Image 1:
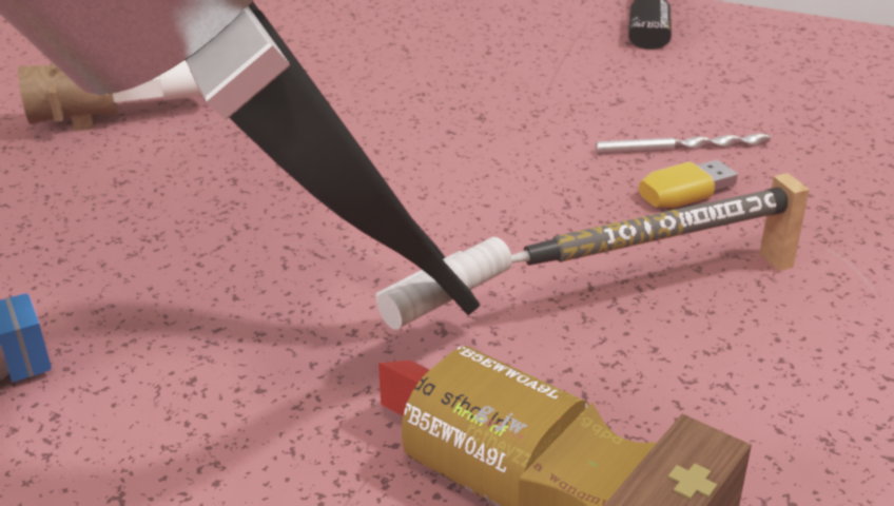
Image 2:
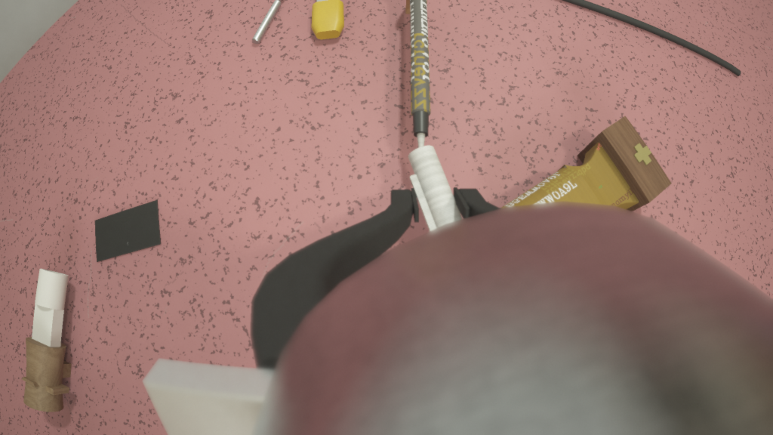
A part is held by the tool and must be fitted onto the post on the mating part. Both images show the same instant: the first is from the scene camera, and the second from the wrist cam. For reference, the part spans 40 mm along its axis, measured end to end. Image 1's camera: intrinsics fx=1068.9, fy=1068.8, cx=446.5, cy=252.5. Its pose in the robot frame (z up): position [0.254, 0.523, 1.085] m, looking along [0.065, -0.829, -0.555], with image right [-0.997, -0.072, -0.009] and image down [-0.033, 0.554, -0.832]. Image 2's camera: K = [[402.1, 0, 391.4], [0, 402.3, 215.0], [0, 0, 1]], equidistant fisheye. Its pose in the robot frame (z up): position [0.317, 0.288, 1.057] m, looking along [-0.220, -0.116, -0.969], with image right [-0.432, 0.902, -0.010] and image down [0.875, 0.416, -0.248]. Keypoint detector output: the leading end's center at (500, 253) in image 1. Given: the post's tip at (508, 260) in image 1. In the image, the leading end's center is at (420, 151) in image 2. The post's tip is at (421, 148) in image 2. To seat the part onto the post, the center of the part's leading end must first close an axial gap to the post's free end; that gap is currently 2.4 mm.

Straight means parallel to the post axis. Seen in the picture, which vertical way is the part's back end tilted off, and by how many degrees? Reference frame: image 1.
Down, 13°
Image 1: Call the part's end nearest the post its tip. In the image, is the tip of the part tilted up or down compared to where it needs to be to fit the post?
up
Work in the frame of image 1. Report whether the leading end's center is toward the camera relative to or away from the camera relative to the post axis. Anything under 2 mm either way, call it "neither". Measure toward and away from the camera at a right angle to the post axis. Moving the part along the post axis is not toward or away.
neither
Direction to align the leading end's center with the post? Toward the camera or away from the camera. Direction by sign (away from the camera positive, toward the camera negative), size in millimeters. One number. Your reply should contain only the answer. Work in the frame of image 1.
1.2
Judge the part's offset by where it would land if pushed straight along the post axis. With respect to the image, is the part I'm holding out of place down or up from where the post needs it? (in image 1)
up
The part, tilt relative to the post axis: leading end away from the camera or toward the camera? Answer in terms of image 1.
Away
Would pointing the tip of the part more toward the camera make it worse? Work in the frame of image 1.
No
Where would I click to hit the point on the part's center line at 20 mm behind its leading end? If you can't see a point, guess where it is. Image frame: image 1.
(446, 281)
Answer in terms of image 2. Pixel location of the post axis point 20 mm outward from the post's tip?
(421, 197)
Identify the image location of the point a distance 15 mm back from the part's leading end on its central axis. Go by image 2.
(434, 187)
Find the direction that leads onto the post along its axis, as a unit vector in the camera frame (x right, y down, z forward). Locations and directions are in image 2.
[0.02, -0.97, 0.25]
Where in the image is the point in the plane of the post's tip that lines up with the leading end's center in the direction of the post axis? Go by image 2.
(420, 146)
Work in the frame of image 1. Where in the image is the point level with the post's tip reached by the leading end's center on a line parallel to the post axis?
(507, 252)
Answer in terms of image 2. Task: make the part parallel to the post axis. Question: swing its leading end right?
Yes
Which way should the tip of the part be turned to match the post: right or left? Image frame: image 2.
Right
